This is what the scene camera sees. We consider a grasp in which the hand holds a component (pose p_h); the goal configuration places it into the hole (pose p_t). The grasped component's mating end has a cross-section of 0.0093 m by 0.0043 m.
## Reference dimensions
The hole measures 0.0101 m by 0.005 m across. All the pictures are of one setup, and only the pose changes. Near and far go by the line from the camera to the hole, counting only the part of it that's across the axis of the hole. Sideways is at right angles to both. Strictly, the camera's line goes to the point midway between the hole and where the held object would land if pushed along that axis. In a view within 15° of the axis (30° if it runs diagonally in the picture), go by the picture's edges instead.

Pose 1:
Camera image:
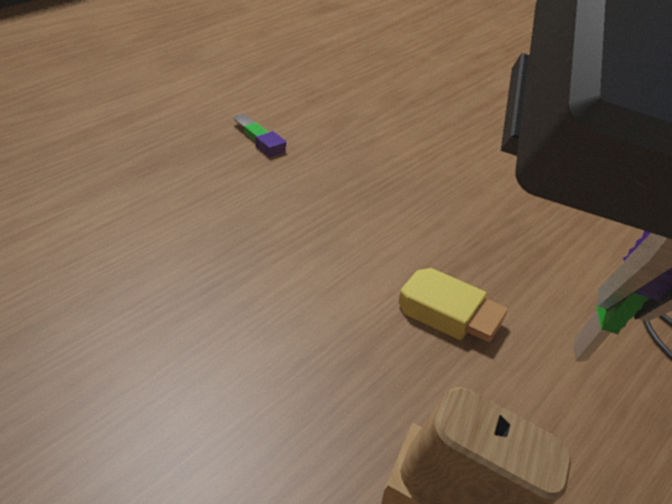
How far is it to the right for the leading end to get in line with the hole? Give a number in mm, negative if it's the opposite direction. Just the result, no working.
-3.2
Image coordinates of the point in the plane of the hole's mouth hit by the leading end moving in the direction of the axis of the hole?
(510, 432)

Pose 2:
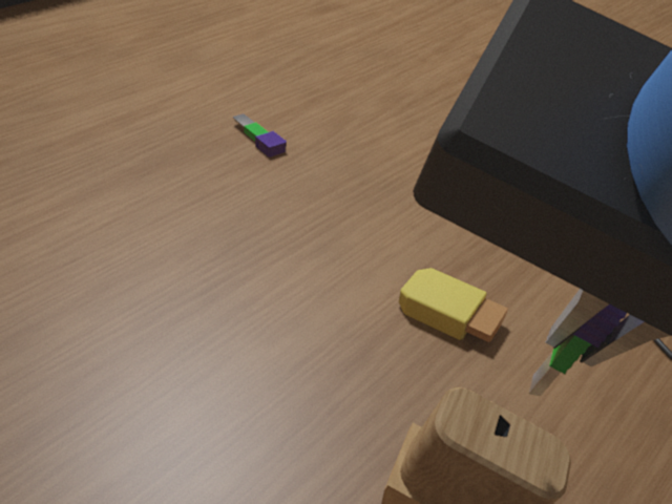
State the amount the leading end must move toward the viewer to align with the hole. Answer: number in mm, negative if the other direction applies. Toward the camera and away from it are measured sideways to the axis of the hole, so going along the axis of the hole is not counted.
0.0
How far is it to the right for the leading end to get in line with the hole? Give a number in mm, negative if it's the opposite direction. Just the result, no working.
0.0
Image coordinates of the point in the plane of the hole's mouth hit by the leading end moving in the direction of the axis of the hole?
(502, 427)

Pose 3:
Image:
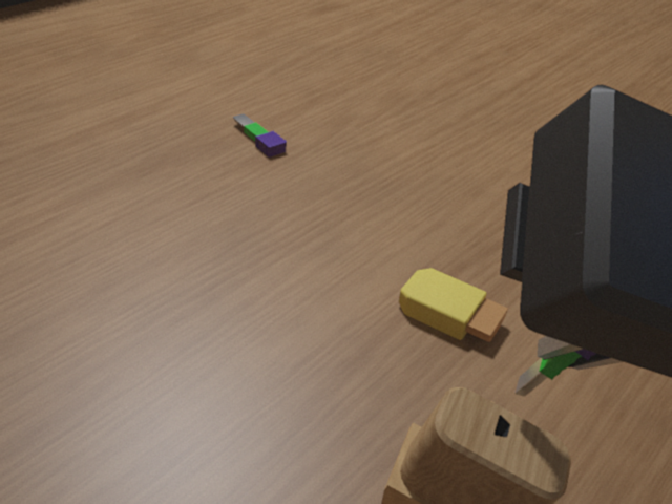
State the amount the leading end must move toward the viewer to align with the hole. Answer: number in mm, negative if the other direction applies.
12.3
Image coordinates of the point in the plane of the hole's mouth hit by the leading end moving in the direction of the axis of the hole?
(510, 402)

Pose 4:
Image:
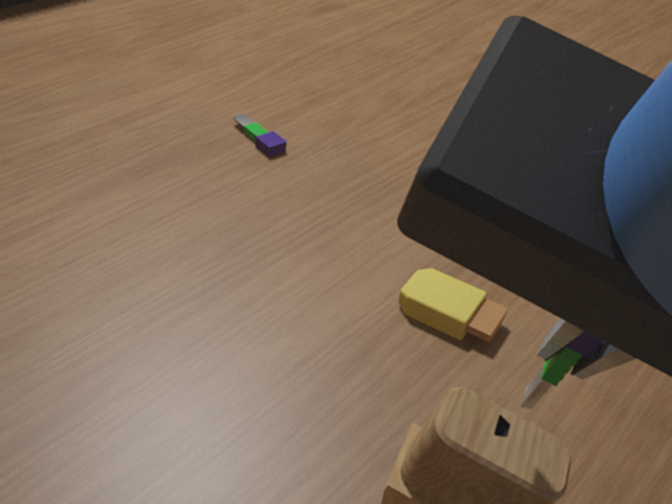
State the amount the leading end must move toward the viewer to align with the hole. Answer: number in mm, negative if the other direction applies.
-1.3
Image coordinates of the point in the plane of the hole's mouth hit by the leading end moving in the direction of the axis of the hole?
(502, 430)

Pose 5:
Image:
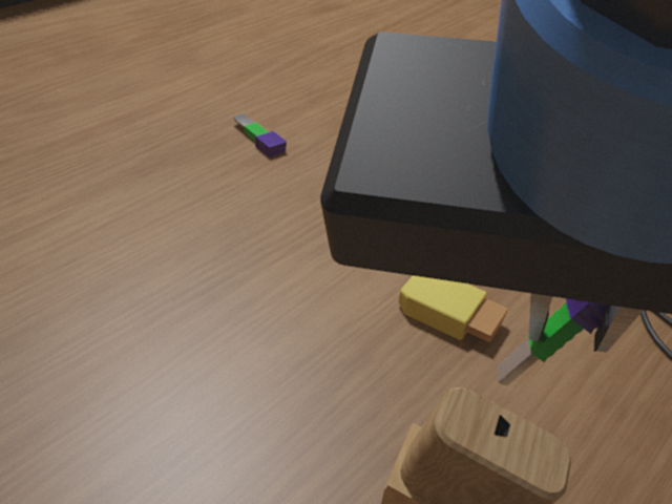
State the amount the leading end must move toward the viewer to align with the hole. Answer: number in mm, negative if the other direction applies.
-8.5
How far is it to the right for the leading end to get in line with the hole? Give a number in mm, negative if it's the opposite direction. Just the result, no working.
10.4
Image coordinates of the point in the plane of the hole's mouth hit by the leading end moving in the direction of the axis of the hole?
(467, 421)

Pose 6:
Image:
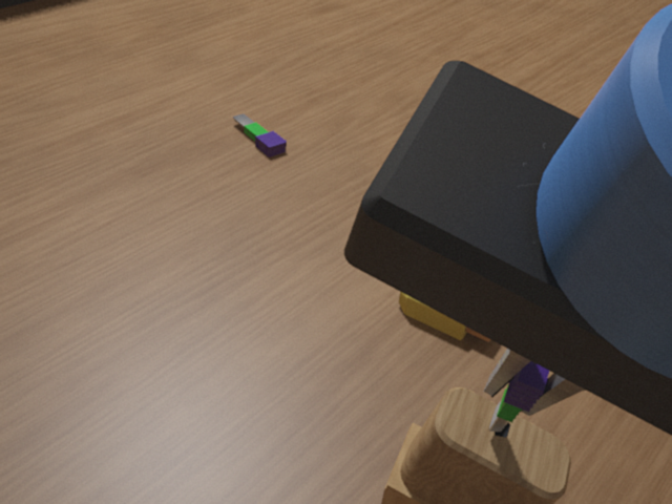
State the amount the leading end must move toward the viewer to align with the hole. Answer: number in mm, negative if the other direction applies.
-3.5
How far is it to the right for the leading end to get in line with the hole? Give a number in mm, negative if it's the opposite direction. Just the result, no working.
2.6
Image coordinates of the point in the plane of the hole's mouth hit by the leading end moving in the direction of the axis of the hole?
(492, 428)
